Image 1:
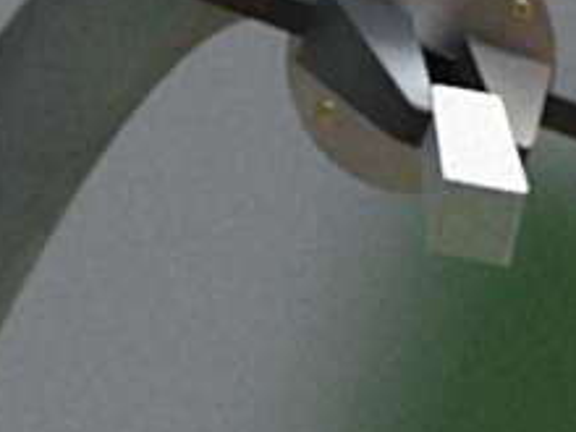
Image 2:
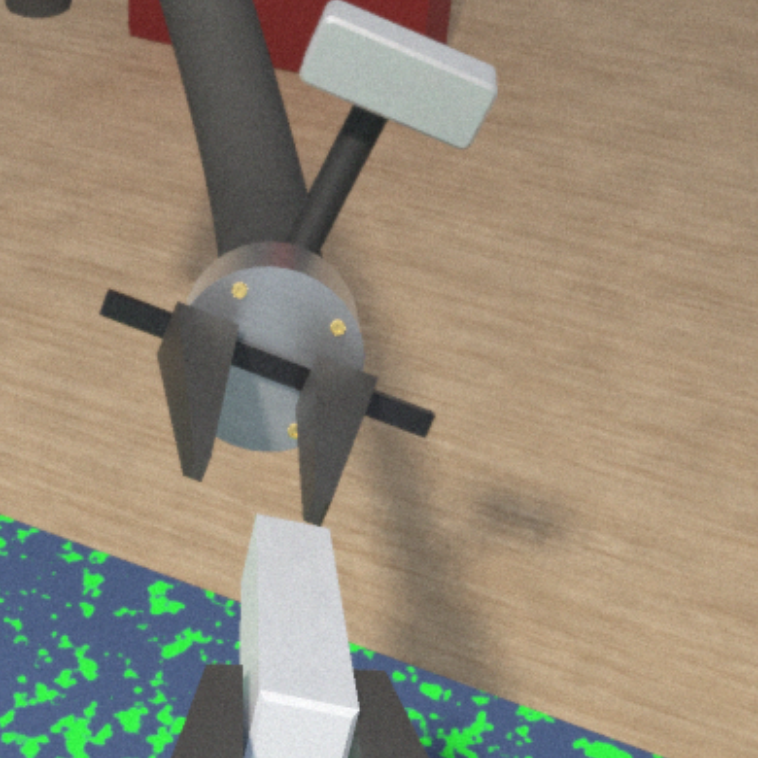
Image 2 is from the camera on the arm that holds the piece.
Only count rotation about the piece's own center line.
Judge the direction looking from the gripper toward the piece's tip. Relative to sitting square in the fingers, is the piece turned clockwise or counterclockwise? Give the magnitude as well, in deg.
Clockwise, 10°
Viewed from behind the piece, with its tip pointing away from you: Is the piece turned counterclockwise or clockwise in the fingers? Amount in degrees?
Clockwise, 10°
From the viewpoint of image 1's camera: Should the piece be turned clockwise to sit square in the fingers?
Yes
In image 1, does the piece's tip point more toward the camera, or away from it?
Toward
